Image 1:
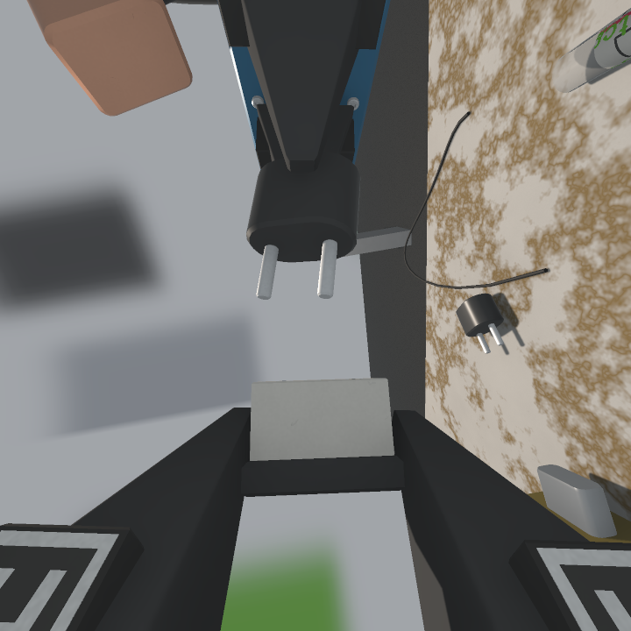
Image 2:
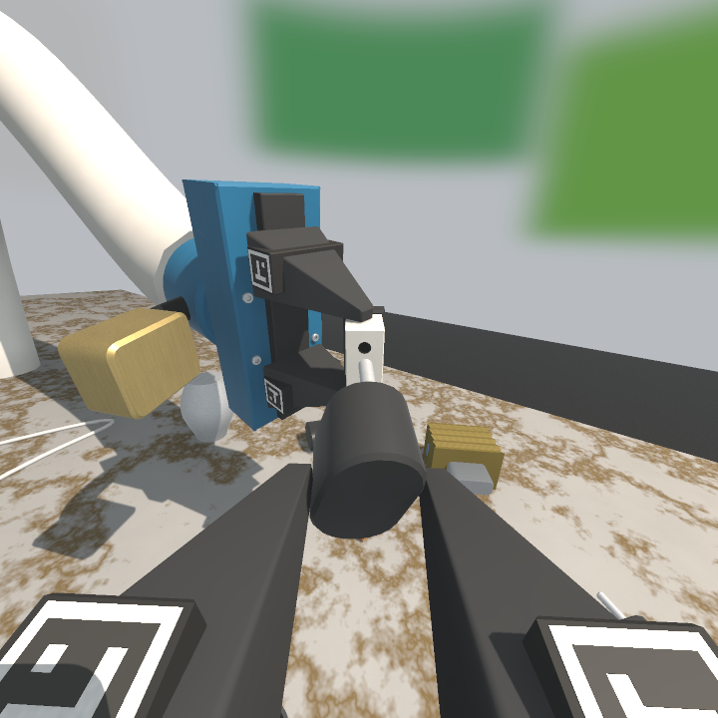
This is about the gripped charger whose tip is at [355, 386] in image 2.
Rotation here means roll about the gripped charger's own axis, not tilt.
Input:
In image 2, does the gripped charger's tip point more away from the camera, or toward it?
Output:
Away
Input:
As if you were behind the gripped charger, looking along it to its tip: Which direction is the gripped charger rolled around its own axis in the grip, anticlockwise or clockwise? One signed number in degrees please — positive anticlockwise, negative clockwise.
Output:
-19
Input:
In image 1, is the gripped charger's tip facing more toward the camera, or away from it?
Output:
Toward
